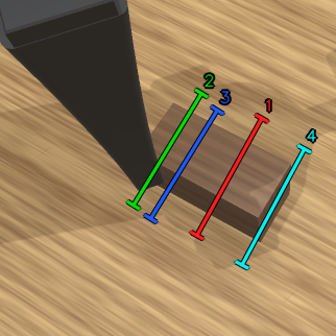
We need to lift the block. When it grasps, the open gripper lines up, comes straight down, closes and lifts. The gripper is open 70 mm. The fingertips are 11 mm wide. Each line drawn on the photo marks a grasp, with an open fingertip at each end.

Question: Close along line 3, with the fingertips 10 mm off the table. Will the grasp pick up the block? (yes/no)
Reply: yes
